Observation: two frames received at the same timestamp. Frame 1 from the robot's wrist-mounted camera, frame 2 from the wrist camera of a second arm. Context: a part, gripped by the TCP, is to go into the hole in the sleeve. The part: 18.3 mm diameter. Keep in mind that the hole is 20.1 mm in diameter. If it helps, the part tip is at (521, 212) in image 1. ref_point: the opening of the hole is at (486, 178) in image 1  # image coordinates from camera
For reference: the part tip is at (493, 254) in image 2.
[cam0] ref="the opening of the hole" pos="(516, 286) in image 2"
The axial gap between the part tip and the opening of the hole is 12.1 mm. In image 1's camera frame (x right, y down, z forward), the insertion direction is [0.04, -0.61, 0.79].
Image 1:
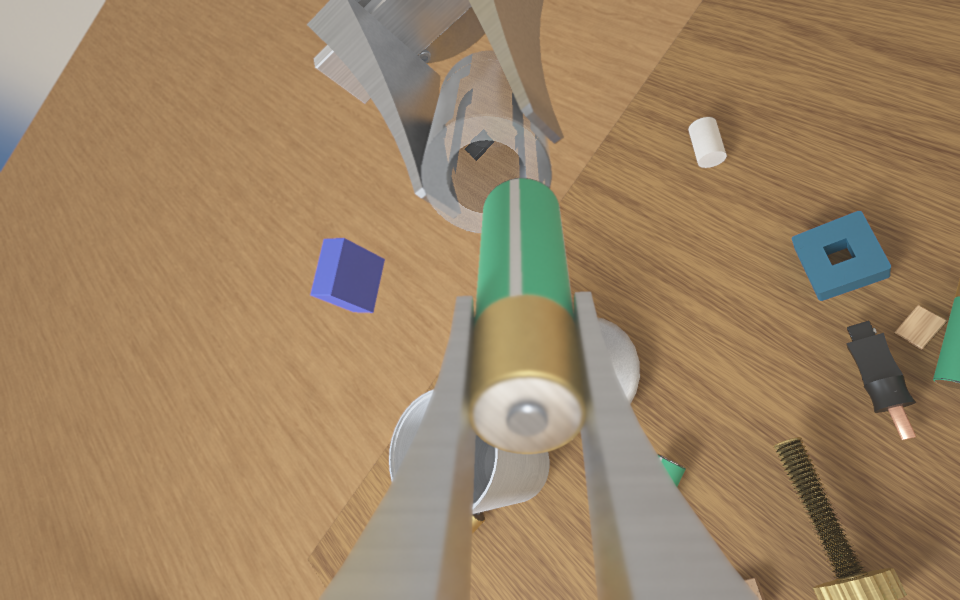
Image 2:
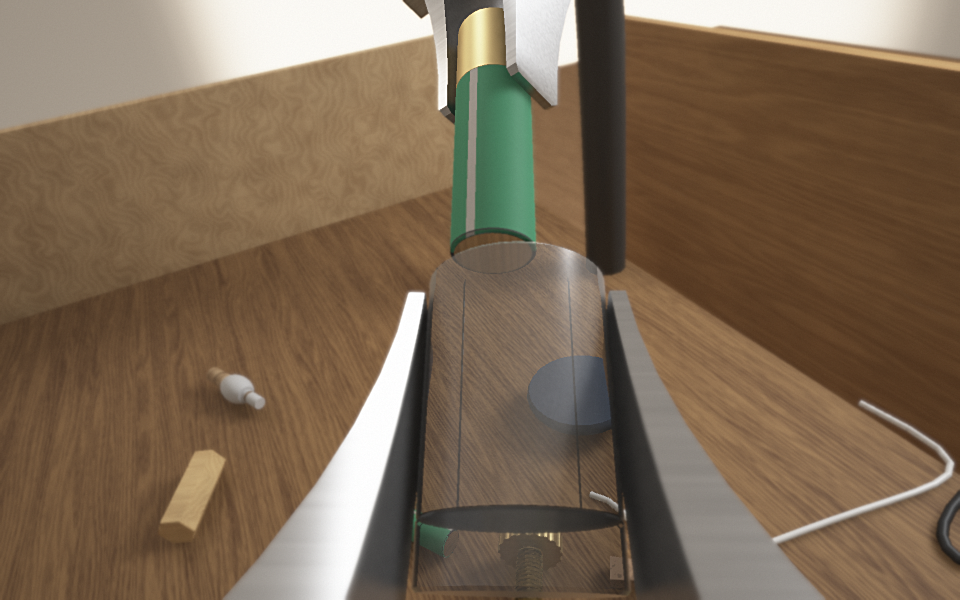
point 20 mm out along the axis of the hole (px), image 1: (483, 218)
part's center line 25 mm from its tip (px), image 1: (522, 271)
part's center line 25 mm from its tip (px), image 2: (493, 160)
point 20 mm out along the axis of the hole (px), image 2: (515, 201)
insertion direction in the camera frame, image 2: [-0.02, 0.89, -0.45]
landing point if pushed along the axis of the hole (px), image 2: (492, 305)
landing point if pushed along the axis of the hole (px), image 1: (520, 188)
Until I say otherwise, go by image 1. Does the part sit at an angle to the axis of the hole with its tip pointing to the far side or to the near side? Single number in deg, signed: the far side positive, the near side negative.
1
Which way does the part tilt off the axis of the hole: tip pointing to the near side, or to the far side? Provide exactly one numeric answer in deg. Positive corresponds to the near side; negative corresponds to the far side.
-1
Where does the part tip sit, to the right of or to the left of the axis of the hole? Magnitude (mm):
right, 8.6 mm
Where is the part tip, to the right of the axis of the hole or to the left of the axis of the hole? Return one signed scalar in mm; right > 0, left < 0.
8.6
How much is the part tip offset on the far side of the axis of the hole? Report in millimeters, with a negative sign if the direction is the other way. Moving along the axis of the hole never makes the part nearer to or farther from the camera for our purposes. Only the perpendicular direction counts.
2.9
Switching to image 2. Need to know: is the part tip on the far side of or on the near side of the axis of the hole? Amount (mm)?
far side, 7.8 mm
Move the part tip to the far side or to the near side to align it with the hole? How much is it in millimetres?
near side, 7.8 mm
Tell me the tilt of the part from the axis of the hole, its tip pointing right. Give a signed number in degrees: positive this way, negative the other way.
0
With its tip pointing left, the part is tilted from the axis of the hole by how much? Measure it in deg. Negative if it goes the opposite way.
0
